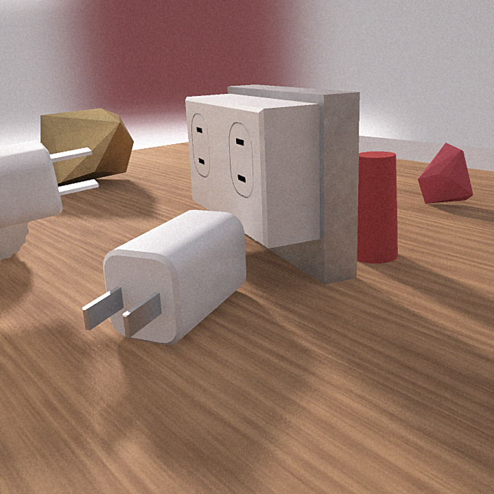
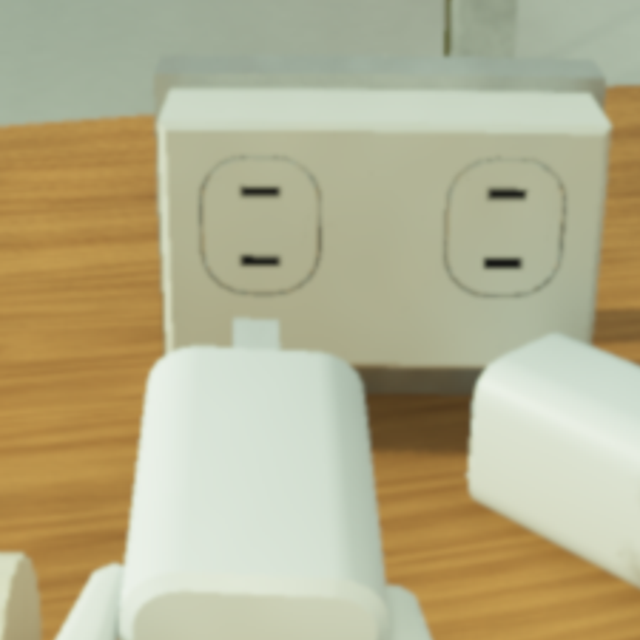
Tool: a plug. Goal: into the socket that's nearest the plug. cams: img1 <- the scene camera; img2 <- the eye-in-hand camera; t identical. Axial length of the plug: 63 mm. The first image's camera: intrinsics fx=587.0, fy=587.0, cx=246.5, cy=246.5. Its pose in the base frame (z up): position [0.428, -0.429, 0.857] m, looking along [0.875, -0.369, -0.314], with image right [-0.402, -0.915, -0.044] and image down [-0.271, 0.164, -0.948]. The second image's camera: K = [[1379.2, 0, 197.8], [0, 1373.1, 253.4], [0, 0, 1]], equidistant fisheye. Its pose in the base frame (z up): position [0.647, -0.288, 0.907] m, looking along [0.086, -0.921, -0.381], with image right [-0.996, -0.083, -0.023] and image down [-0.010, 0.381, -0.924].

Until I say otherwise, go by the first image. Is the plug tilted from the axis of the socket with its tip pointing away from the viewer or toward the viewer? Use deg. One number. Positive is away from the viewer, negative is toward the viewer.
+2
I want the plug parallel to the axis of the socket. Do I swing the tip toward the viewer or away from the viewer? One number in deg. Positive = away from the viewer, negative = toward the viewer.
-2
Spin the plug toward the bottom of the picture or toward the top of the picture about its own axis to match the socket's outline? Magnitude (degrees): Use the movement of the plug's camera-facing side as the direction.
4° up
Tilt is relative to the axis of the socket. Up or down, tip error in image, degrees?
Up 5°
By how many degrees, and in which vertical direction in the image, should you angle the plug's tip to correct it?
5° down
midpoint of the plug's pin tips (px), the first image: (93, 167)
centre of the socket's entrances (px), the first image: (200, 145)
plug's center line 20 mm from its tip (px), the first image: (40, 178)
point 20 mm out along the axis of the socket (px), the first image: (152, 150)
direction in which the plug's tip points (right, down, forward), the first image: [0.89, -0.26, 0.38]
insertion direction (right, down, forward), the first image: [0.91, -0.16, 0.37]
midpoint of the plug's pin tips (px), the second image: (253, 361)
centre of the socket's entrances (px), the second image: (260, 226)
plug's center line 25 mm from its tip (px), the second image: (253, 464)
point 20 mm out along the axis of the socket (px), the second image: (255, 272)
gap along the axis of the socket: 0.0436 m
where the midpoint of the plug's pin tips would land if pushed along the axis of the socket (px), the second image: (265, 246)
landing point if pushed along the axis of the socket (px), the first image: (201, 154)
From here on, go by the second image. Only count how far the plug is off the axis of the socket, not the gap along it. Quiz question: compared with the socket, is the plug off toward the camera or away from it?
Away from it
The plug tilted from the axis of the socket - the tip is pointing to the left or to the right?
left
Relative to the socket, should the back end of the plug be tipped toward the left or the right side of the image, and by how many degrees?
Toward the left side, 3 degrees
